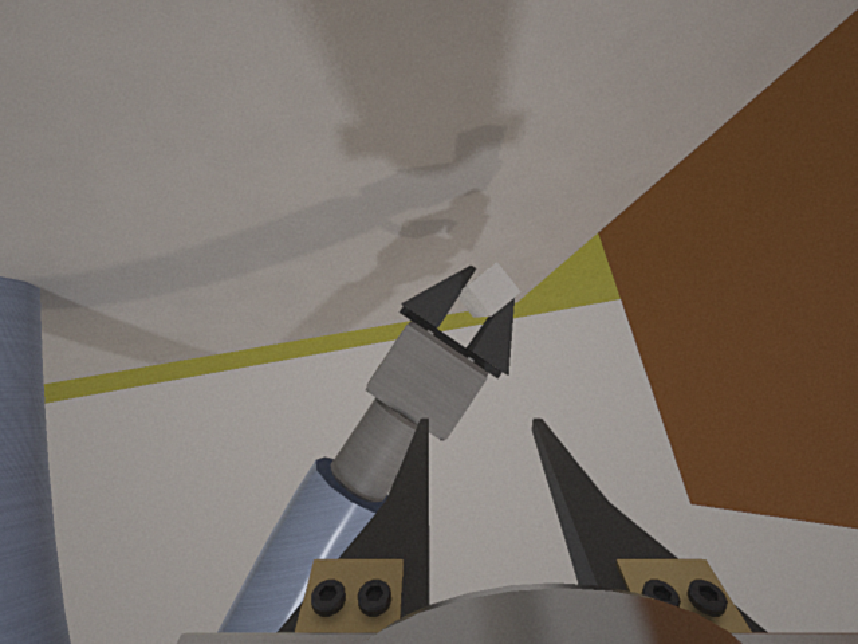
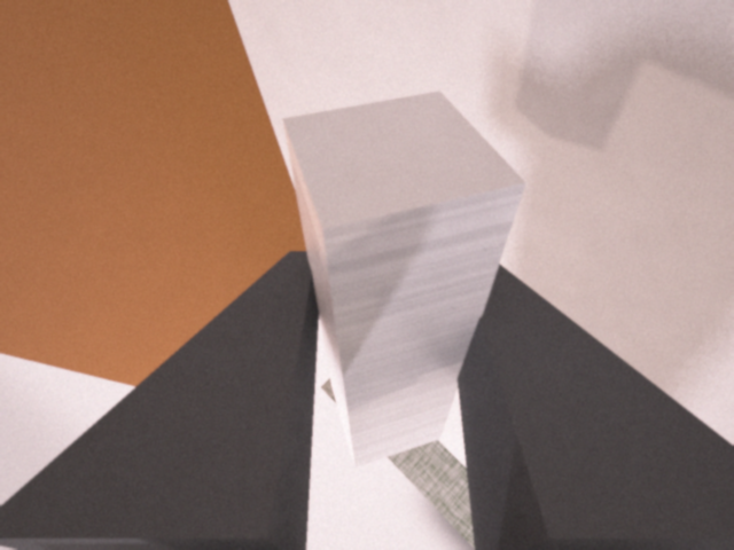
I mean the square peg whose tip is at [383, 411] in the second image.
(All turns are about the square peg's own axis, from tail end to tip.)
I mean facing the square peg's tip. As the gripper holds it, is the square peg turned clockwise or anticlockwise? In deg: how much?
17° clockwise
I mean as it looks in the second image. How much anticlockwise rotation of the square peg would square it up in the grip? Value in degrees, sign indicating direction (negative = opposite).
-17
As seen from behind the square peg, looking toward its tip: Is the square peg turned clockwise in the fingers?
no
